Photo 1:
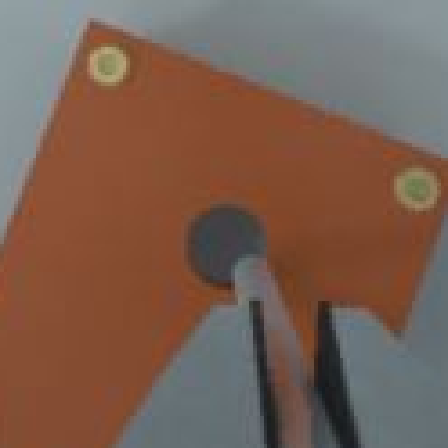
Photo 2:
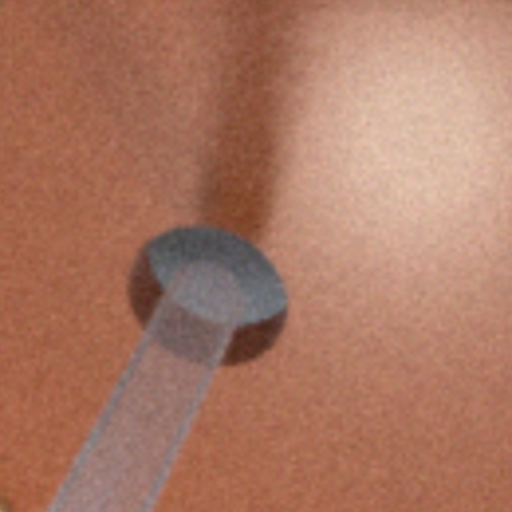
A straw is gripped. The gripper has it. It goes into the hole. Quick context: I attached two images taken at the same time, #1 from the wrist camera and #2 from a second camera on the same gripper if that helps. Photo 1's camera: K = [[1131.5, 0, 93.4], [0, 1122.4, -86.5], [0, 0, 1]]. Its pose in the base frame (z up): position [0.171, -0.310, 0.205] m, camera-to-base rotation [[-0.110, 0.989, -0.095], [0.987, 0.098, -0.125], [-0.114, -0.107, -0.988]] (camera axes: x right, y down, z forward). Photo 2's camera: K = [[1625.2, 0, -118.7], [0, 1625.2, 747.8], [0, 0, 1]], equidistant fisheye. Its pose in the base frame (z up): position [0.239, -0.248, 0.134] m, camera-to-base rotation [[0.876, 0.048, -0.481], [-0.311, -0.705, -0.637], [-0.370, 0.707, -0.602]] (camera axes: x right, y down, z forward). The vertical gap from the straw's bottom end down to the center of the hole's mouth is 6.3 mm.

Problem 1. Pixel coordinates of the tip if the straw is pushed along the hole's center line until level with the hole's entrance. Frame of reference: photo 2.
(226,253)
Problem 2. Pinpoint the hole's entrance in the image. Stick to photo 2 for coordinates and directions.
(207,297)
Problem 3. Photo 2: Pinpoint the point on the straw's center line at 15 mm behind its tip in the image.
(153,405)
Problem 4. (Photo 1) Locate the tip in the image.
(251,275)
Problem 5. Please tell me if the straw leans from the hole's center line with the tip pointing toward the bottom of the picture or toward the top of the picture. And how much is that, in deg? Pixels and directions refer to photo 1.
0°
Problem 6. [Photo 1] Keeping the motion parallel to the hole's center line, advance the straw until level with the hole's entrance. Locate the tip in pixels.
(250,266)
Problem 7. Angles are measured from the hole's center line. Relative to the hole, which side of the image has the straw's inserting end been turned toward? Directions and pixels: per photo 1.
Left
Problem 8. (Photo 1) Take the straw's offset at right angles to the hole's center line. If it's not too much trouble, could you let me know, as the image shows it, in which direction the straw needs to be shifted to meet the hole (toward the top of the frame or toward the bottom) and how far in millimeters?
Toward the top of the frame, 3 mm
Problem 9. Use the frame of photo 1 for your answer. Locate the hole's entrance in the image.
(227,247)
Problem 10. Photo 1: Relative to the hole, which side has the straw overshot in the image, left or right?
Right
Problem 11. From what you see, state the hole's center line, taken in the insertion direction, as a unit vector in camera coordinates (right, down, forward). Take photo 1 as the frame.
[0.11, 0.11, 0.99]
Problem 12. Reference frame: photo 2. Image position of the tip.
(207,295)
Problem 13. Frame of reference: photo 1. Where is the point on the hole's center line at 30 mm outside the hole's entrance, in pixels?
(227,292)
